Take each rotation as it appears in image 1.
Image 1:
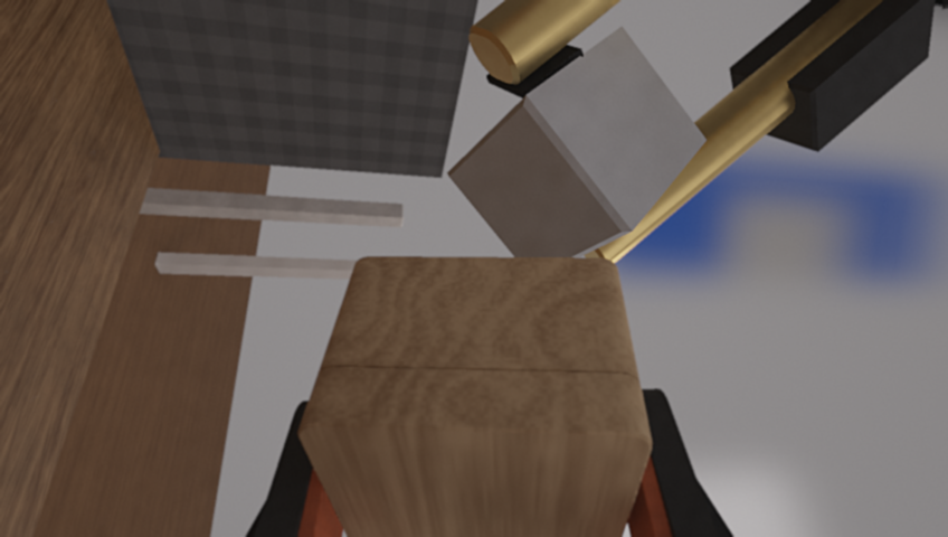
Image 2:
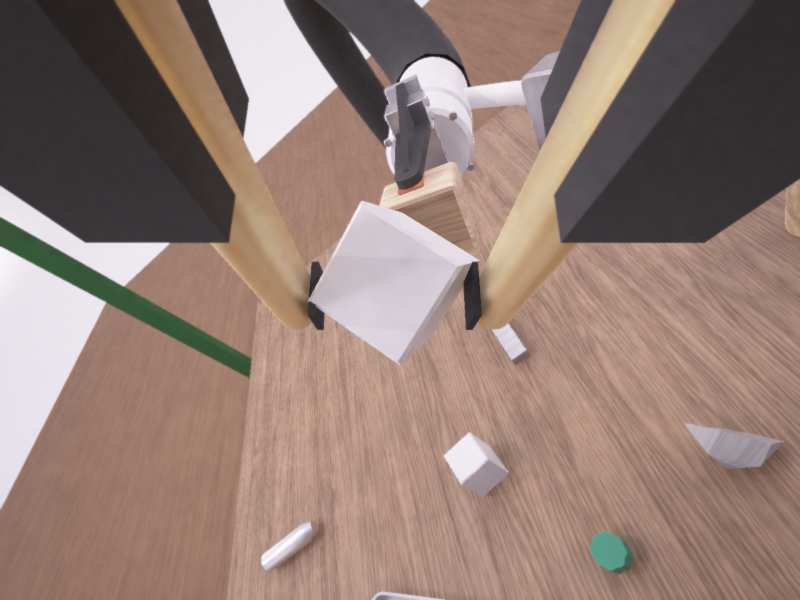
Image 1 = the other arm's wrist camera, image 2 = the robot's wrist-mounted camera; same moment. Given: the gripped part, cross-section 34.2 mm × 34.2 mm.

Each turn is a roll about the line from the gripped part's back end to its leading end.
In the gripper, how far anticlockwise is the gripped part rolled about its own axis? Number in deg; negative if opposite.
31
